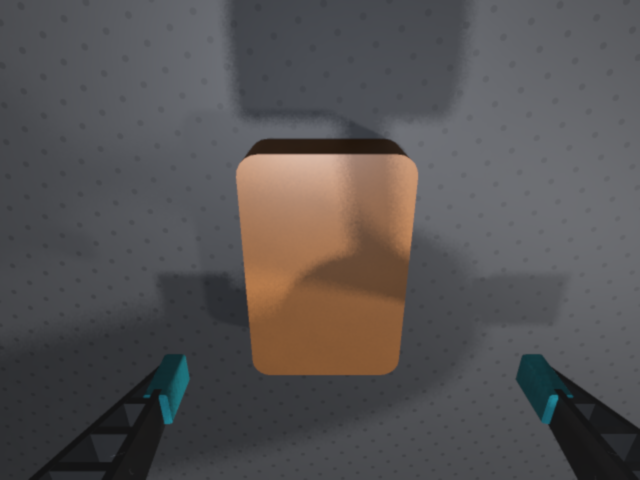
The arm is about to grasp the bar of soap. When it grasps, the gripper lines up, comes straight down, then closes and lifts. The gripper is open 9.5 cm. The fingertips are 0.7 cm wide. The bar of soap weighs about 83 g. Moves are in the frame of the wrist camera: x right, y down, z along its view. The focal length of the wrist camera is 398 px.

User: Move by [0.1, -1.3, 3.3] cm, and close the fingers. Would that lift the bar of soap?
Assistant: Yes.

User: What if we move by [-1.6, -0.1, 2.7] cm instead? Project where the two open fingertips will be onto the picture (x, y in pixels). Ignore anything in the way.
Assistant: [168, 338] and [435, 338]

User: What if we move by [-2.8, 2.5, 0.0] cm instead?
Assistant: [91, 454] and [421, 454]

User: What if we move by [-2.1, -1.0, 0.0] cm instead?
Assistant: [116, 331] and [446, 331]

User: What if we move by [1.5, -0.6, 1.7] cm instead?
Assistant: [250, 331] and [537, 331]

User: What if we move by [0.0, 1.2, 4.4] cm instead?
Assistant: [224, 361] and [462, 361]

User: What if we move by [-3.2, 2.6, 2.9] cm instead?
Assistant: [127, 413] and [389, 413]
